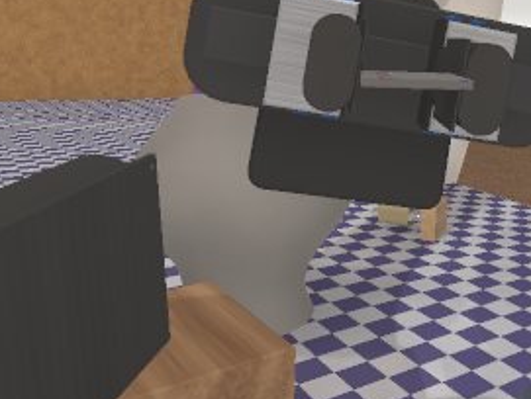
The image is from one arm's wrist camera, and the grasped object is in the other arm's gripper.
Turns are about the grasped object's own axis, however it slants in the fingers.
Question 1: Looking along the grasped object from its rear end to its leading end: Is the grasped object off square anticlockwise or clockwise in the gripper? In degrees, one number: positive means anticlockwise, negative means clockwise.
-8
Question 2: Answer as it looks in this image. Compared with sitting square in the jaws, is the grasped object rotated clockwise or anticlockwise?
anticlockwise
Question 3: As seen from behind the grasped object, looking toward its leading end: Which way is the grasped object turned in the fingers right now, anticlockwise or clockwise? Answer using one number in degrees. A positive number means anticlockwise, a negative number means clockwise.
-8
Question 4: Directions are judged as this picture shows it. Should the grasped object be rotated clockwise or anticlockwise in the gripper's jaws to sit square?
clockwise
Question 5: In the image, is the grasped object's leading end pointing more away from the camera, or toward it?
toward
